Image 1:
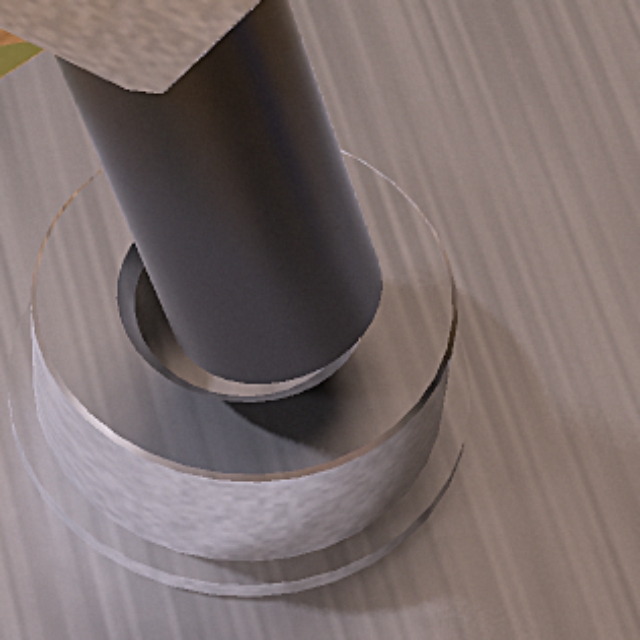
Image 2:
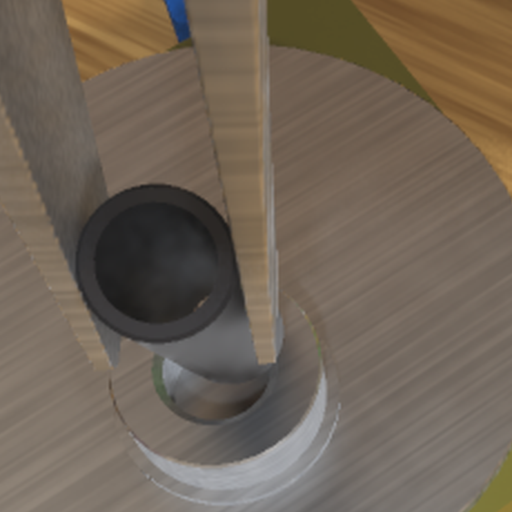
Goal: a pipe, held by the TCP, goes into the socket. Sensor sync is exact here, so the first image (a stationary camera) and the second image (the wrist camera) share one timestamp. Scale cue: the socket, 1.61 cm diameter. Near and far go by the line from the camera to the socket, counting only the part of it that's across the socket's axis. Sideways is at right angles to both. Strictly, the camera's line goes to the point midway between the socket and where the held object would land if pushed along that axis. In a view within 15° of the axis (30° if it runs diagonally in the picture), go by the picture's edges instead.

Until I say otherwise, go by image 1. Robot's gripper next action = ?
Tilt the pipe's tail end 16 deg to the right and 4 deg nearer to the camera, pivoting on its leading end. Move the pipe 2.4 mm to the left and 3.6 mm further from the camera. Then guide it straight in.
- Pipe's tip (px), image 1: (275, 296)
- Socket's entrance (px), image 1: (242, 294)
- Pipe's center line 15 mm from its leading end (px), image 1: (224, 164)
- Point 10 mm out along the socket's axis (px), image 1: (247, 217)
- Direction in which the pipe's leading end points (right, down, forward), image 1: [0.34, 0.65, 0.68]
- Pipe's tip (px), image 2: (229, 331)
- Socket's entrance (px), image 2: (215, 366)
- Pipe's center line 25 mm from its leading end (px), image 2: (205, 308)
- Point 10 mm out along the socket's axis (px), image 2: (204, 340)
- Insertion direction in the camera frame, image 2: [-0.06, 0.30, 0.95]
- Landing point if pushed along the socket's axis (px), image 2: (234, 345)
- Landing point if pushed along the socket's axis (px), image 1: (271, 337)

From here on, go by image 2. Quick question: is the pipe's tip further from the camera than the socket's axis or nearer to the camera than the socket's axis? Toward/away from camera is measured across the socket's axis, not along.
Further

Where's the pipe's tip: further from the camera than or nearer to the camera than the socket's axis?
Further
